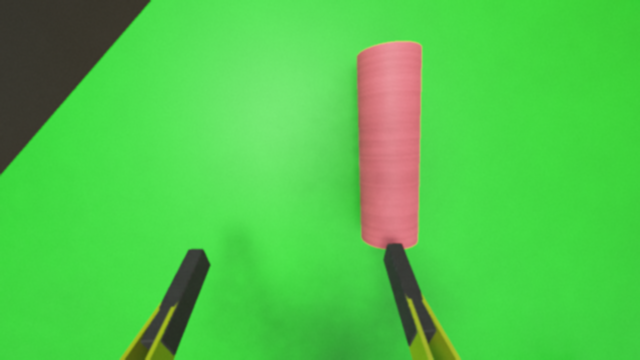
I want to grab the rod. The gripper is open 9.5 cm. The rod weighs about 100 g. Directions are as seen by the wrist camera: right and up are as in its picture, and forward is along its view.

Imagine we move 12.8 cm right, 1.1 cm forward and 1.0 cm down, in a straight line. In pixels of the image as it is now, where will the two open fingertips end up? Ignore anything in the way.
(437, 268) and (596, 264)

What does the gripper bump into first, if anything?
Nothing

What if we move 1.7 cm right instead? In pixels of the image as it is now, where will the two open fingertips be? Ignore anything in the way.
(239, 256) and (415, 251)

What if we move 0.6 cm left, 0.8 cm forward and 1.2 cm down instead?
(204, 274) and (370, 269)

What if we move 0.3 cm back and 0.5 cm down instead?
(205, 267) and (386, 262)

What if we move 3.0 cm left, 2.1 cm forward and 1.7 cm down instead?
(175, 273) and (327, 268)
